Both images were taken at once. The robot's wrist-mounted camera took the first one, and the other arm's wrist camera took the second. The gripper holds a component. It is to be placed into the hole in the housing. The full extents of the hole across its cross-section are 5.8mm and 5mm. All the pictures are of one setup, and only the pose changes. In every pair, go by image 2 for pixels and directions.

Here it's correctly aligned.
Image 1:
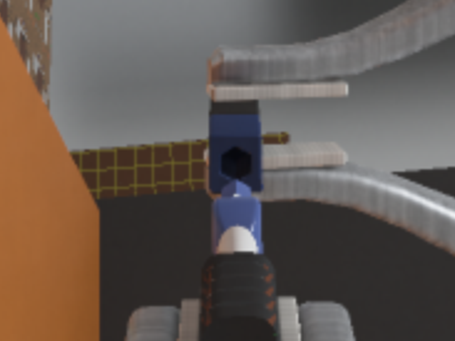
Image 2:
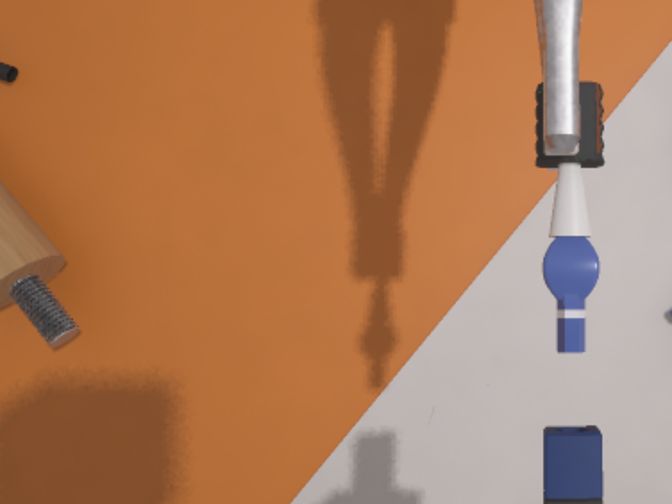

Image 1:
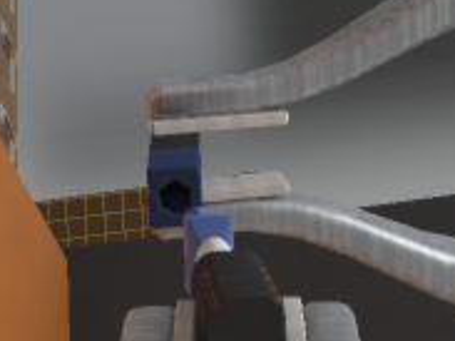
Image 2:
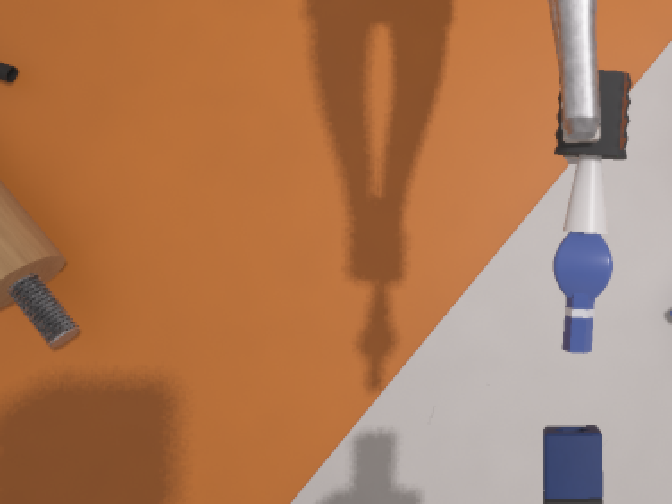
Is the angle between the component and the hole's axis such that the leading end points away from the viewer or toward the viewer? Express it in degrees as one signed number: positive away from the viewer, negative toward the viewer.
6
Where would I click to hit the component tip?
(576, 350)

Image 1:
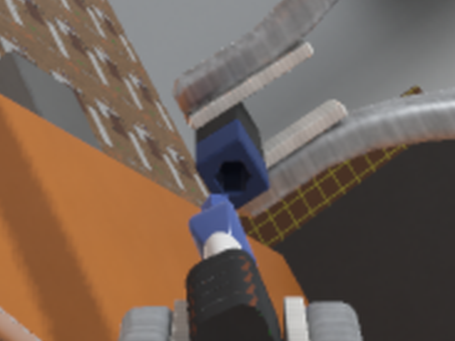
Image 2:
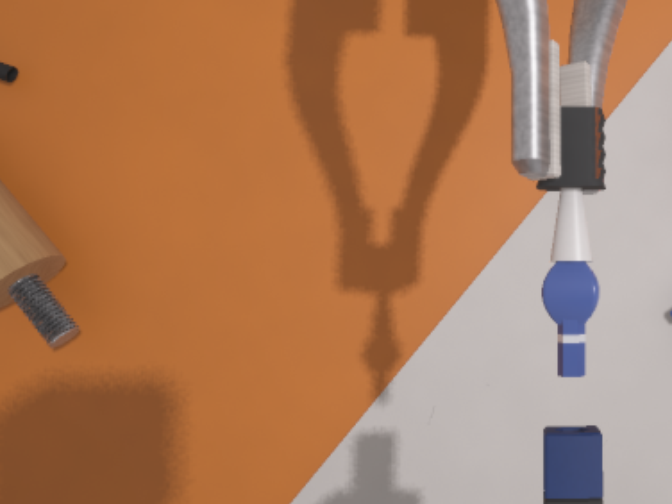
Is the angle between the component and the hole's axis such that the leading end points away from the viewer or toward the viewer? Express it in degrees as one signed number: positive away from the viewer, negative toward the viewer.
3
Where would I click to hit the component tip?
(571, 375)
